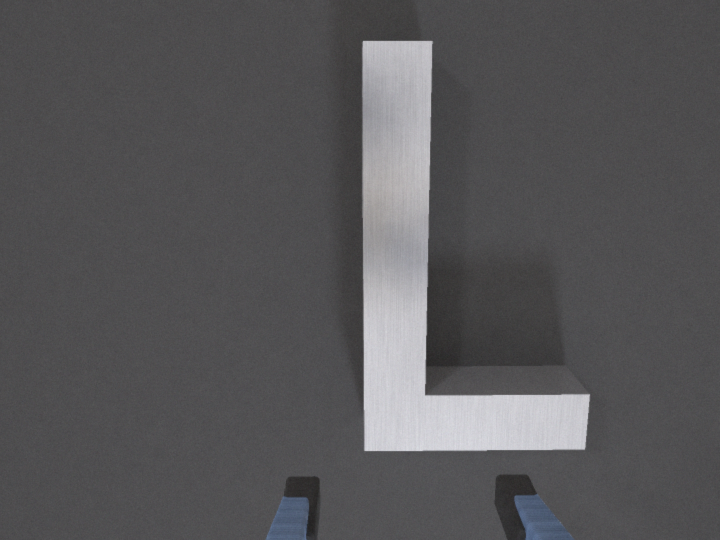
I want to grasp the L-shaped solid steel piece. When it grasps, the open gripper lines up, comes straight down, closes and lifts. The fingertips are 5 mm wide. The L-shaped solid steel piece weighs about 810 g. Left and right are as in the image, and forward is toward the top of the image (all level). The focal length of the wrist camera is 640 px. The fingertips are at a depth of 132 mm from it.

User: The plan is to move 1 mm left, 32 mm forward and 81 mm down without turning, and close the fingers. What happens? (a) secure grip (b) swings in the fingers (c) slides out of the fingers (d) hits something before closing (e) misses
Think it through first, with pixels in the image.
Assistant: Open fingertips: [330, 255] and [443, 254]
Their height above the table: 29 mm
Way in: clear.
Between the pads: nothing. They close 3 mm short of it.
Answer: e

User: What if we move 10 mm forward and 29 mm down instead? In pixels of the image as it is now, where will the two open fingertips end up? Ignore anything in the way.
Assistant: [326, 387] and [471, 385]

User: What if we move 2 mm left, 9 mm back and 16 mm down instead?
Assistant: [316, 486] and [470, 484]

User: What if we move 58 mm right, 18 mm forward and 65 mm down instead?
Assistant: [525, 312] and [645, 311]

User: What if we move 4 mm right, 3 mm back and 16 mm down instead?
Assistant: [341, 464] and [496, 462]

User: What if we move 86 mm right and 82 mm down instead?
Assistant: [591, 348] and [699, 347]

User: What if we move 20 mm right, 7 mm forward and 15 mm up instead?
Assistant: [426, 501] and [624, 499]
